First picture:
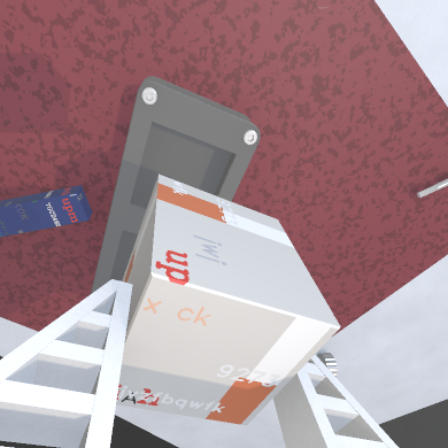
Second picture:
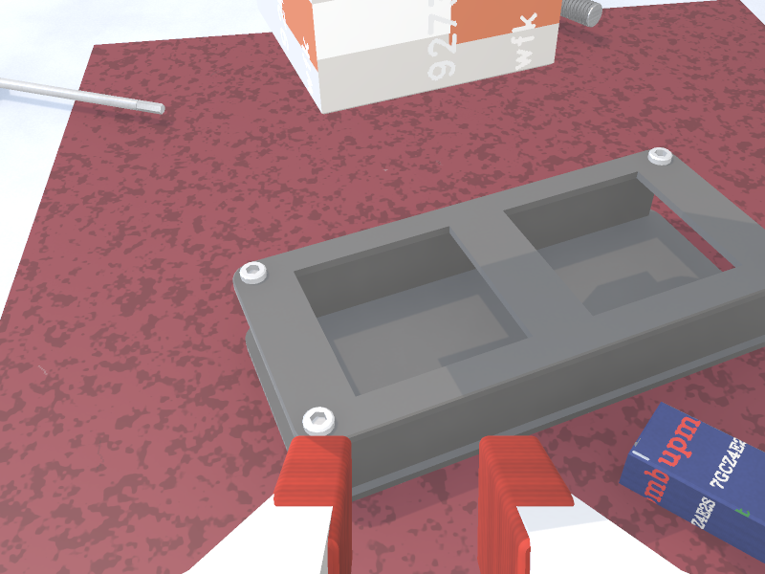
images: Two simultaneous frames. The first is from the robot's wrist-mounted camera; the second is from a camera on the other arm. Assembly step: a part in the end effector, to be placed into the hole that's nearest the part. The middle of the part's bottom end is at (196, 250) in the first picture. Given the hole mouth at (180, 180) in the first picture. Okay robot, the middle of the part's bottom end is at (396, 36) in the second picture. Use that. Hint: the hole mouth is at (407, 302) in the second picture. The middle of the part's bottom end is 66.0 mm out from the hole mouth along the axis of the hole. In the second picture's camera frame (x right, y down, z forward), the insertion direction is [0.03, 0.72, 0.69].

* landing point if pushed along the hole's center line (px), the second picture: (400, 292)
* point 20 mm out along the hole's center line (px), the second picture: (407, 238)
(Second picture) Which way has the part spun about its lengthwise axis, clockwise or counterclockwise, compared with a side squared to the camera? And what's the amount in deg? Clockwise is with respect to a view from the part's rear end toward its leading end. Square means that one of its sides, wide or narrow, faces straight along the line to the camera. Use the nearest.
counterclockwise, 21°
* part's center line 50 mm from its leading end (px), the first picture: (210, 365)
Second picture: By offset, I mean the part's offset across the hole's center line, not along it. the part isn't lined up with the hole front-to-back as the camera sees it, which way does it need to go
forward, toward the camera
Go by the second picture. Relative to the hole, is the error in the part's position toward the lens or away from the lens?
Away from the lens
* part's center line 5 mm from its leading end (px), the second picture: (396, 10)
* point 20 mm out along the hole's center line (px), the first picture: (182, 196)
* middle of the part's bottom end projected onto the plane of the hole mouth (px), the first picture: (187, 182)
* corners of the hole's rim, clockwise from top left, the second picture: (293, 271), (449, 225), (533, 336), (355, 396)
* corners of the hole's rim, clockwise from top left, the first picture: (151, 121), (236, 154), (204, 228), (129, 204)
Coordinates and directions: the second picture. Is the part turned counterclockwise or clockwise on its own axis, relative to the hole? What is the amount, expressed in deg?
clockwise, 2°
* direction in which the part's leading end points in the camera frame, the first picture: [-0.06, -0.61, 0.79]
